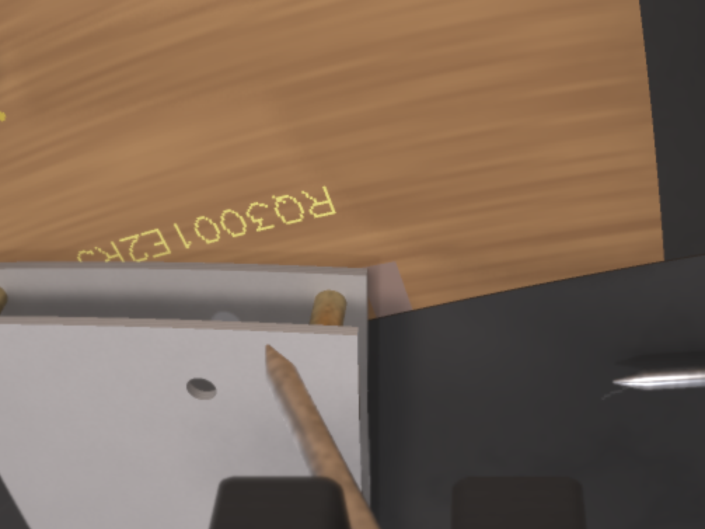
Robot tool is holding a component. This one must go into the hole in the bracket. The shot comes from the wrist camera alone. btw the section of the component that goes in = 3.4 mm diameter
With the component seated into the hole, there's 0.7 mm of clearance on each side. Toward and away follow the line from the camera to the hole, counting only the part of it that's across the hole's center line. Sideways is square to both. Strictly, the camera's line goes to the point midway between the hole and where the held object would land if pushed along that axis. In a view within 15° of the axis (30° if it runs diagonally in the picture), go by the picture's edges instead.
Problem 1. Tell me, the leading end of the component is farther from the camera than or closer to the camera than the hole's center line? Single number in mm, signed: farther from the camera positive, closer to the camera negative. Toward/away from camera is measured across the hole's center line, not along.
-30.9
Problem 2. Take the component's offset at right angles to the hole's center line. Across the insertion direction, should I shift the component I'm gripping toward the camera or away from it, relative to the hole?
I should shift it away from the camera.
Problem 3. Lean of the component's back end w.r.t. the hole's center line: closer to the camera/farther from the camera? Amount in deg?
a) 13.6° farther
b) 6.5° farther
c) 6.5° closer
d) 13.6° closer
d
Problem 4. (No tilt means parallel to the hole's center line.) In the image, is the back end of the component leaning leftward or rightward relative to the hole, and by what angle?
Rightward, 23.8°
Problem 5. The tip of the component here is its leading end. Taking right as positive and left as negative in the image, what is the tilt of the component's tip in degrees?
-23.8°
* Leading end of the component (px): (267, 346)
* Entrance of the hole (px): (201, 389)
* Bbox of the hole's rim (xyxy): [186, 378, 216, 400]
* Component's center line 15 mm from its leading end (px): (312, 438)
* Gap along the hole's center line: 18.6 mm
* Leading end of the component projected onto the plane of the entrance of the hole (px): (294, 243)
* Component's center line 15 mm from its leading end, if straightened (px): (240, 455)
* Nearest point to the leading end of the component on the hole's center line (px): (172, 489)
